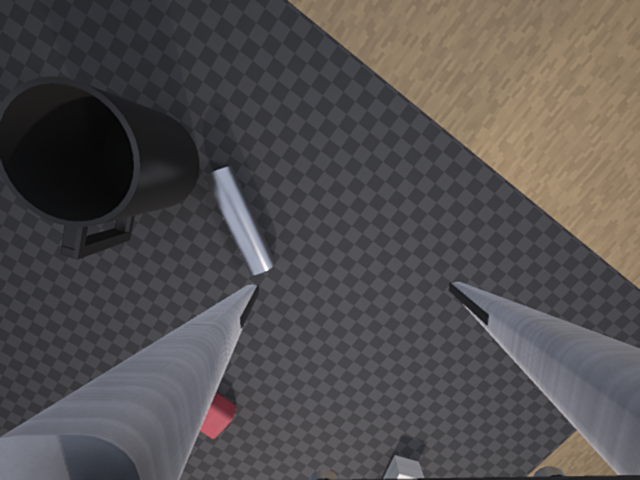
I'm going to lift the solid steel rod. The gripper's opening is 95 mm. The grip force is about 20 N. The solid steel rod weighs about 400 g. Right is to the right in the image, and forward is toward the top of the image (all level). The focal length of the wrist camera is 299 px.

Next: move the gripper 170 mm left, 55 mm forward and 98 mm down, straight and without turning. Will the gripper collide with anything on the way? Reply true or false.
true

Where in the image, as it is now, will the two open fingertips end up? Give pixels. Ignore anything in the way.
(60, 174) and (183, 173)

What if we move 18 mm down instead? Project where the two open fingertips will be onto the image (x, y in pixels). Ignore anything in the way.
(265, 276) and (435, 274)

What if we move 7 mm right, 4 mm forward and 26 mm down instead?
(279, 266) and (442, 264)
